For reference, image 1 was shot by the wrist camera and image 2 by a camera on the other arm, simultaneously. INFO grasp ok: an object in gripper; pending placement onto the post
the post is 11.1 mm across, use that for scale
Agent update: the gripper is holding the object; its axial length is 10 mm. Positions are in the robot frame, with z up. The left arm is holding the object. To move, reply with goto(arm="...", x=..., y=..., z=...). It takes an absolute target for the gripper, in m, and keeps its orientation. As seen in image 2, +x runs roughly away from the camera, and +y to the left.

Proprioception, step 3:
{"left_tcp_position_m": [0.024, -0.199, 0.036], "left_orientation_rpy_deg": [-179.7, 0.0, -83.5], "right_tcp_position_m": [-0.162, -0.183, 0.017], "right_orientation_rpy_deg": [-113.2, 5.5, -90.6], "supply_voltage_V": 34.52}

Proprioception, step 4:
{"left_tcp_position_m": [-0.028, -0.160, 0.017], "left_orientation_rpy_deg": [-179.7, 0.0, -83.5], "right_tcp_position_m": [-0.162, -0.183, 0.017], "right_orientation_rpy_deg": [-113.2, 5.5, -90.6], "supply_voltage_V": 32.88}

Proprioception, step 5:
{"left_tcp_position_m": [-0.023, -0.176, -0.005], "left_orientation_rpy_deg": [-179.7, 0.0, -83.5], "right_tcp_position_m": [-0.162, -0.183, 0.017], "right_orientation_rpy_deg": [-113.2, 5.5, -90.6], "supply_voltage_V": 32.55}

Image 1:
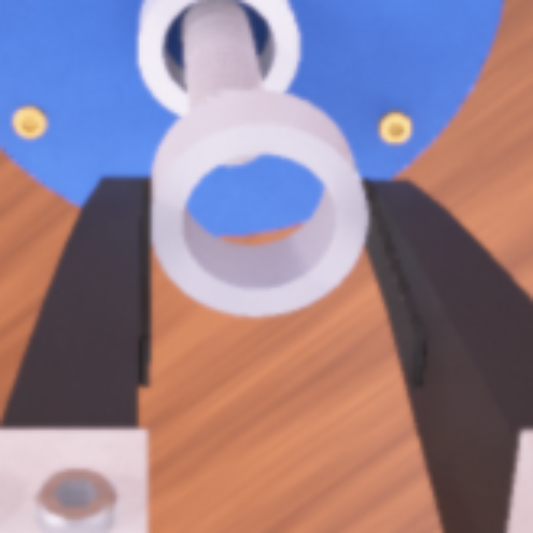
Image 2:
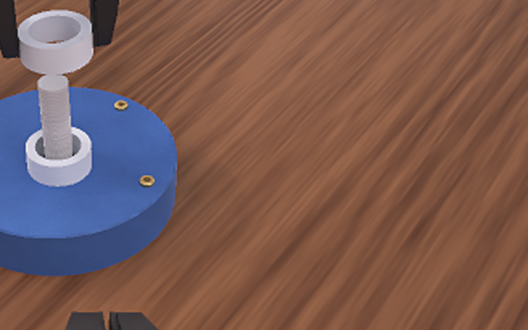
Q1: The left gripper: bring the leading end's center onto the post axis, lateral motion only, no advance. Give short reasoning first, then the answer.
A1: Now at [-0.023, -0.176, -0.005]
Move by [0.001, 0.002, 0.000]
x: -0.023 + 0.001 = -0.022
y: -0.176 + 0.002 = -0.174
z: -0.005 + 0.000 = -0.005
Final answer: goto(arm="left", x=-0.022, y=-0.174, z=-0.005)

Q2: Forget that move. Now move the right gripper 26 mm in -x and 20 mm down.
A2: goto(arm="right", x=-0.188, y=-0.183, z=-0.003)

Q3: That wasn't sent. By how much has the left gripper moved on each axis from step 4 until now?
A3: [0.005, -0.016, -0.022]

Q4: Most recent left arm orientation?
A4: [-179.7, 0.0, -83.5]
